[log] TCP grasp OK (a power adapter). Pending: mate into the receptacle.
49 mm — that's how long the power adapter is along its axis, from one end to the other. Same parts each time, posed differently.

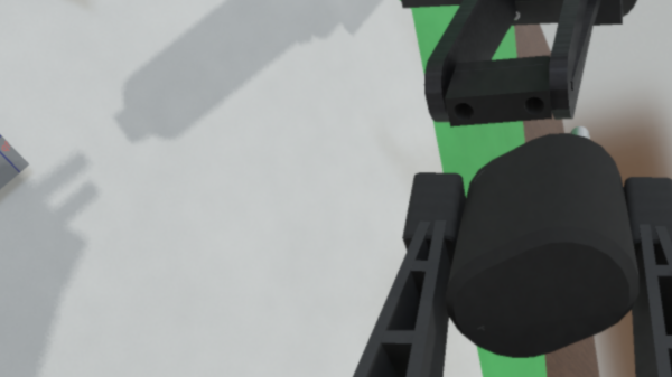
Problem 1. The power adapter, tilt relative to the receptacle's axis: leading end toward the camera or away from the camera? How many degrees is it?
away, 1°
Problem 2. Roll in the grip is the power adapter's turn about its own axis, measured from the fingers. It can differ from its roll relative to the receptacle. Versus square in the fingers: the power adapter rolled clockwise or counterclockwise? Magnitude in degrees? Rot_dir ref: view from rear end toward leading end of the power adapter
counterclockwise, 32°
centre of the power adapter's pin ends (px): [544, 151]
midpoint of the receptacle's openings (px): [498, 108]

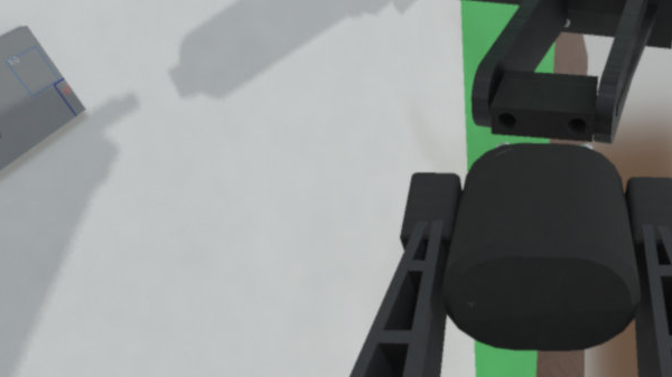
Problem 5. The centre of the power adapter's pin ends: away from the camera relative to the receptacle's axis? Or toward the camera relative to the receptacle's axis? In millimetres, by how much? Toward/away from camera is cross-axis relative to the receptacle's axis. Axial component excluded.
toward, 4.5 mm
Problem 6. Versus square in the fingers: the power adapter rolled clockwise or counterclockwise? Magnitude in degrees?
0°
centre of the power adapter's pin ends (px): [544, 149]
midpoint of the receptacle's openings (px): [541, 124]

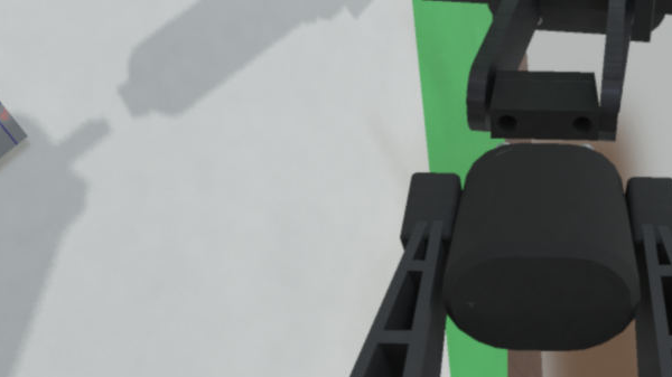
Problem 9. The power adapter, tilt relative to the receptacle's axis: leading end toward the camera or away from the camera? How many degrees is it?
0°
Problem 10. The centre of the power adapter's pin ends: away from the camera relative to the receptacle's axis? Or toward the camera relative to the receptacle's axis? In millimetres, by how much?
0.0 mm
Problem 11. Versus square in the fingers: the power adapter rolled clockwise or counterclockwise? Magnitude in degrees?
0°
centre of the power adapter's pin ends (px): [544, 149]
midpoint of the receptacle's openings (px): [544, 125]

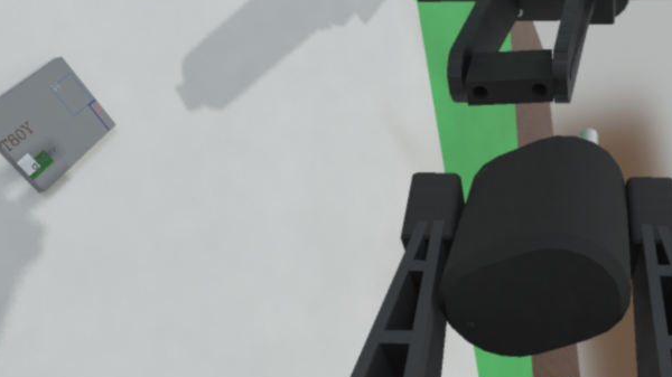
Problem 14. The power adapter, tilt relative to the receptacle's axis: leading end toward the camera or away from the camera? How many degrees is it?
0°
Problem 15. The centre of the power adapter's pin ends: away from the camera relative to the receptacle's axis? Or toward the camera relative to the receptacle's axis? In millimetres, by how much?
toward, 12.2 mm
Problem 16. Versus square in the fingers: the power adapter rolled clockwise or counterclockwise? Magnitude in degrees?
counterclockwise, 28°
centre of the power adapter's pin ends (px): [552, 149]
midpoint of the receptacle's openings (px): [509, 92]

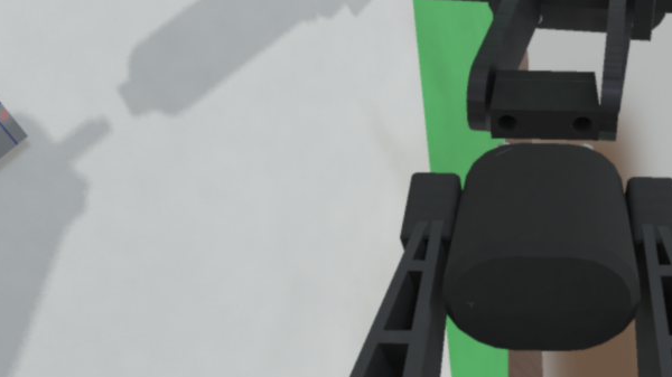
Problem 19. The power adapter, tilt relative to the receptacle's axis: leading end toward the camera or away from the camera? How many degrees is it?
0°
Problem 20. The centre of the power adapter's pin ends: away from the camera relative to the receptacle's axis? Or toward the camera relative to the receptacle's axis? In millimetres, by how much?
0.0 mm
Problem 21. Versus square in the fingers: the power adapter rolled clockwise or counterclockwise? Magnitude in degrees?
0°
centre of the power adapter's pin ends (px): [544, 149]
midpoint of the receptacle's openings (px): [545, 125]
